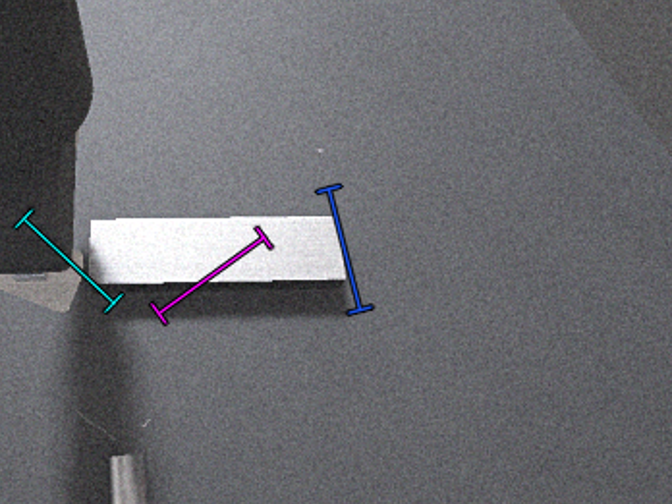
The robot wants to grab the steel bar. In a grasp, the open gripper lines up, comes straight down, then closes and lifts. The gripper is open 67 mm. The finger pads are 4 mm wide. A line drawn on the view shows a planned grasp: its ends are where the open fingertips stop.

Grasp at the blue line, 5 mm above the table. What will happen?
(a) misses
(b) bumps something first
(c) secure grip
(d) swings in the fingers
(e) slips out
e
